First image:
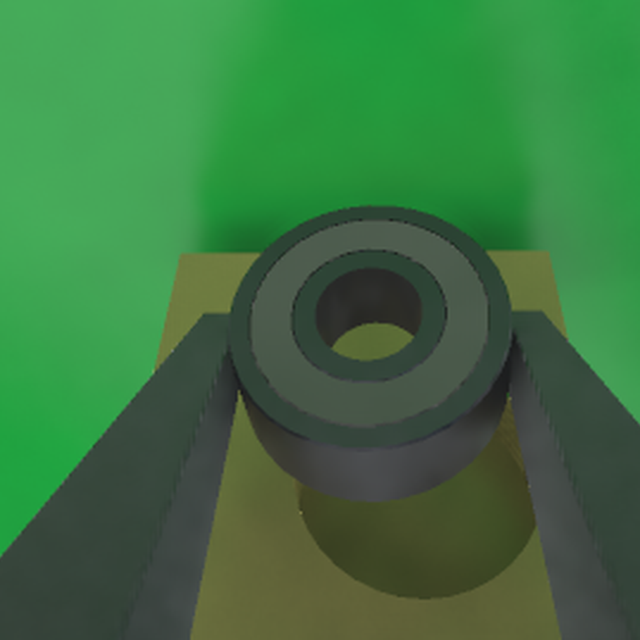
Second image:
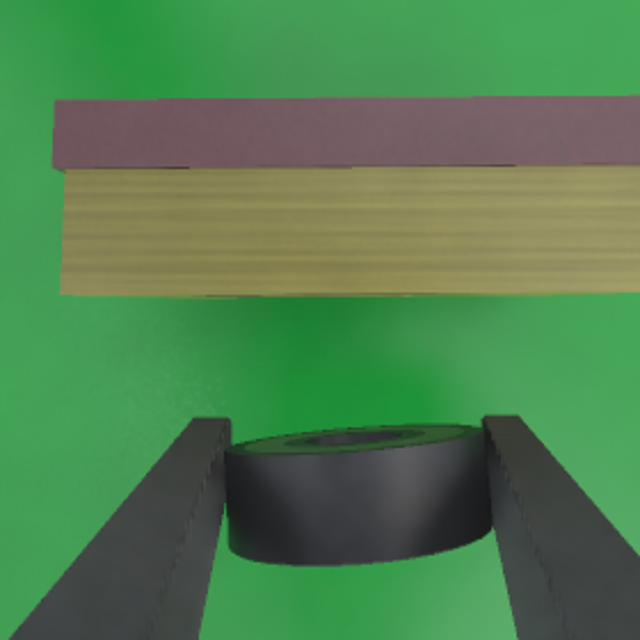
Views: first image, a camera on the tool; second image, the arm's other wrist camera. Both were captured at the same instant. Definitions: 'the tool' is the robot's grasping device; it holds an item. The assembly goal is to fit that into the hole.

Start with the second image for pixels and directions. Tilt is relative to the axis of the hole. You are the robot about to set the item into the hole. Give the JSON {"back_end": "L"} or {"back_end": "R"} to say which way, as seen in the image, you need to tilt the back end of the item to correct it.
{"back_end": "L"}
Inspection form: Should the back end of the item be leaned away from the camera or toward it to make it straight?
The back end should be leaned 4° away from the camera.
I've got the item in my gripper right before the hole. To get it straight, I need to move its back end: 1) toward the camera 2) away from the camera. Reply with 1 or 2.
2
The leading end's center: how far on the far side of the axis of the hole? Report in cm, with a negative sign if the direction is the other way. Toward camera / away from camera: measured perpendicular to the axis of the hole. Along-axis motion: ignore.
0.26
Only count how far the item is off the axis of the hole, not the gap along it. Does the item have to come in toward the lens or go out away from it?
in
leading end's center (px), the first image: (375,366)
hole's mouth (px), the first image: (418,465)
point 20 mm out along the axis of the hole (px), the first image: (422,380)
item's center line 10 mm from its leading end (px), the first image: (369,322)
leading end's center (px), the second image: (354,438)
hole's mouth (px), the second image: (309,295)
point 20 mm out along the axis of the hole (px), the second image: (308,448)
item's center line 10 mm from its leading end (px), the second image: (359,516)
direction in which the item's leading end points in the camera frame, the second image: [-0.07, -0.98, 0.20]
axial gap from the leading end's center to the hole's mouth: 1.91 cm
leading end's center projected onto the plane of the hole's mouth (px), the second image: (353,295)
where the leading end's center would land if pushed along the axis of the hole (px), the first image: (376,446)
